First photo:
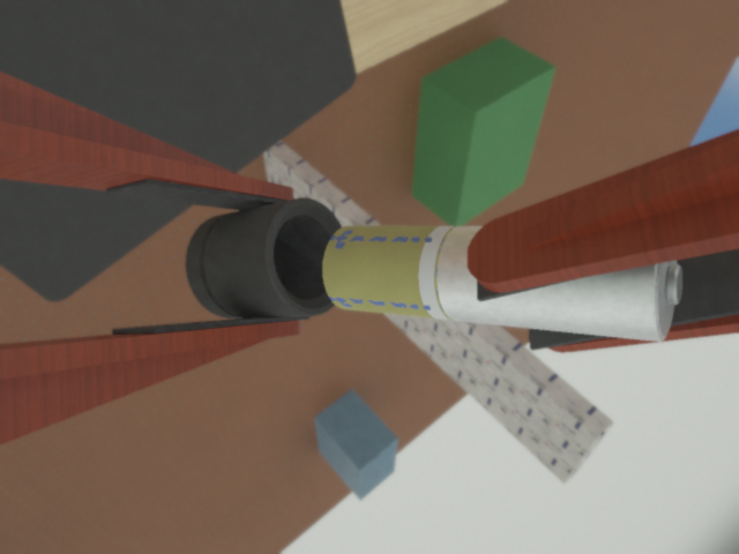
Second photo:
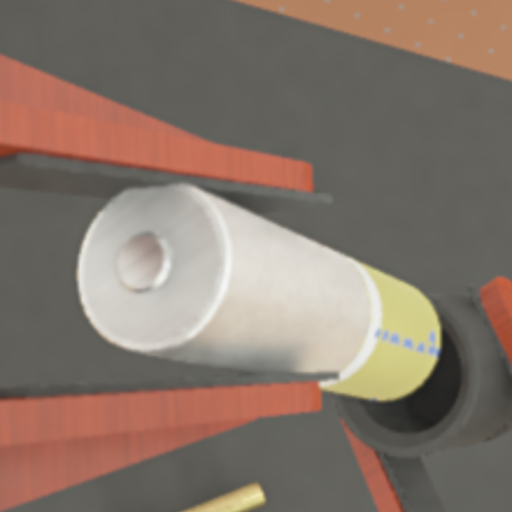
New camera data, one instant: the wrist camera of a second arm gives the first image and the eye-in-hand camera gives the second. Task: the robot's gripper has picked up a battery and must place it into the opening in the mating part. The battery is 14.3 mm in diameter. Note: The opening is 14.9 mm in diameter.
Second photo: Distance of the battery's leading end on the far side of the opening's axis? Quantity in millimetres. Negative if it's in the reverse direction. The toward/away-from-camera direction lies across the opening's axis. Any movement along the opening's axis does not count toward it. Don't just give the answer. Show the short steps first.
The second photo: leading end at (384, 340), opening at (401, 374)
The first photo: leading end at (347, 267), opening at (312, 256)
Let g be the gap along the axis, d the offset away from the second photo's camera, and s the offset downward in the second photo
s ≈ -4.1 mm
In the second photo it looks 1.7 mm out along the axis: 0.42 g + 0.91 d + 0.03 s = 1.7
In the first photo it looks 5.7 mm out along the axis: 0.71 g + 0.4 d - 0.58 s = 5.7
Solving: g = 4.8 mm, d = -0.2 mm
Answer: -0.2

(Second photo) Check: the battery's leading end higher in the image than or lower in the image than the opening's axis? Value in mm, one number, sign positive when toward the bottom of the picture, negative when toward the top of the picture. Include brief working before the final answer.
Leading end at (384, 340), opening at (401, 374)
Gap along the axis ≈ 4.8 mm
Pushed straight in, it lands at (401, 340)
Its miss has a component of 33.9 px toward the top of the picture
Scale that way ≈ 8.17 px/mm
Offset = 33.9 / 8.17 = 4.1 mm
Answer: -4.1

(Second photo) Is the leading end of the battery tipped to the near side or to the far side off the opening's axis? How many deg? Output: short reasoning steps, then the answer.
If it were straight, the battery would be seen about 26° from end-on
It's seen about 23° from end-on
Its back end leans 26 - 23 = 3° to the near side, so its leading end points to the far side
Answer: 3 degrees to the far side
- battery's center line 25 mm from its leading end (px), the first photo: (481, 274)
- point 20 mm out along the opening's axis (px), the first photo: (406, 245)
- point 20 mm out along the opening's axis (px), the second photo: (322, 379)
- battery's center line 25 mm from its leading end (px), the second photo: (289, 309)
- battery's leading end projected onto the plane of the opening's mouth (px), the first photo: (327, 269)

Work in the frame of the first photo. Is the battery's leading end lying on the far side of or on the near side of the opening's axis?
far side

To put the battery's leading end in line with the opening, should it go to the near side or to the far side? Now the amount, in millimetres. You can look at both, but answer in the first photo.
3.3 mm to the near side
